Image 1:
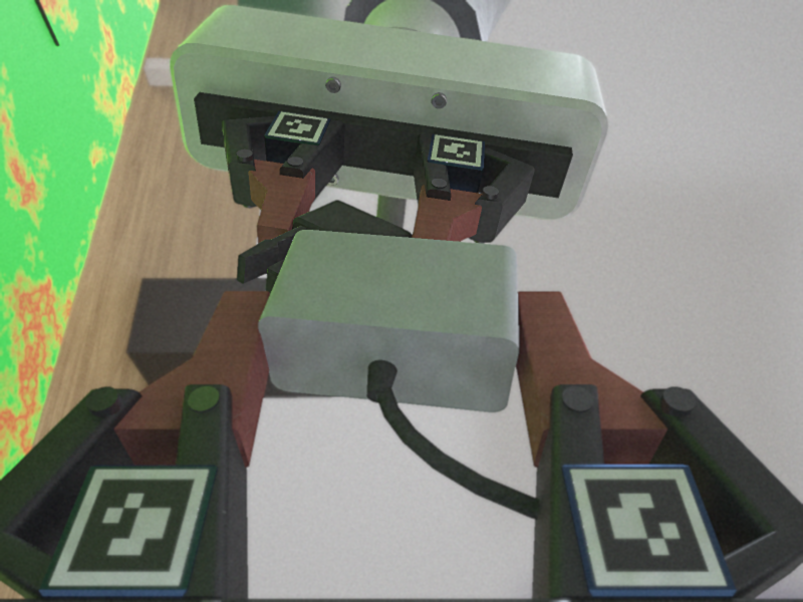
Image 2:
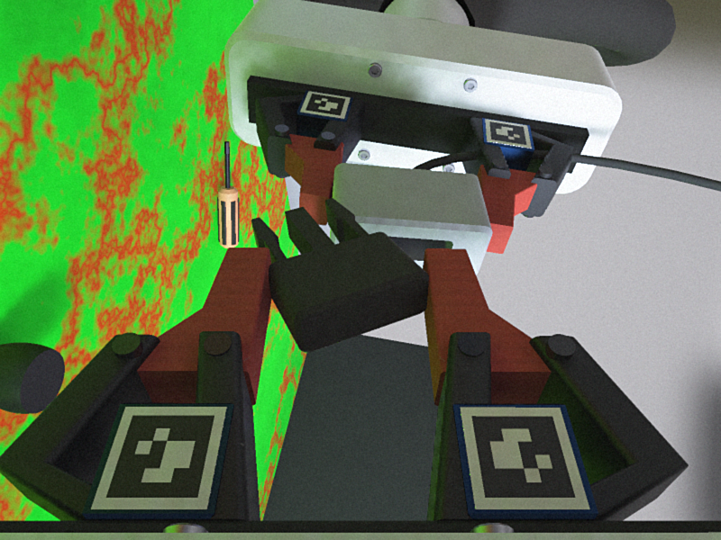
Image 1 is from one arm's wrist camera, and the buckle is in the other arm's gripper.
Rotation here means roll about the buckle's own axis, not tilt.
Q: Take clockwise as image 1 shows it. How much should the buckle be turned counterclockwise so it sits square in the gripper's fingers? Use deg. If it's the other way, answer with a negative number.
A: +5
